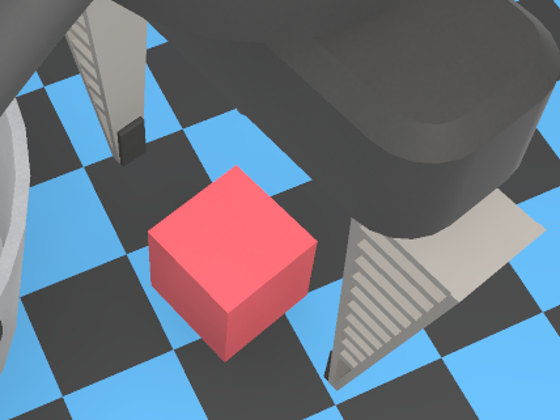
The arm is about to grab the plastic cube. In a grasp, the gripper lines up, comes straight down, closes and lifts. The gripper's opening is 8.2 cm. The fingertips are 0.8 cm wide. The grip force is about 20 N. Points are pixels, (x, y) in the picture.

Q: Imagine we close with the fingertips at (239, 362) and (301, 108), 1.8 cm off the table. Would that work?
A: No.
